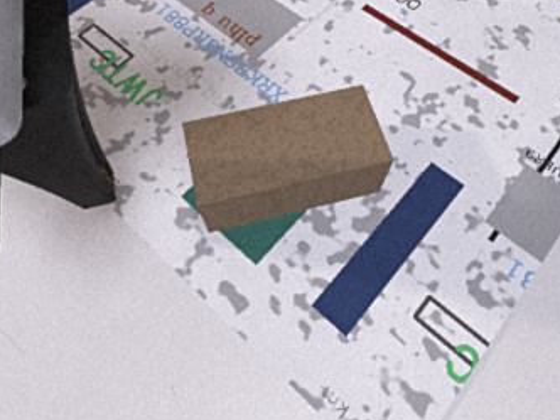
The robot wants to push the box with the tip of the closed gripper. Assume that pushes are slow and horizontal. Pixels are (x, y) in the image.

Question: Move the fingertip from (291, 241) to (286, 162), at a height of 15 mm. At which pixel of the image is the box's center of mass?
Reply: (285, 159)

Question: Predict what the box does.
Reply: It slides along with almost no turn.
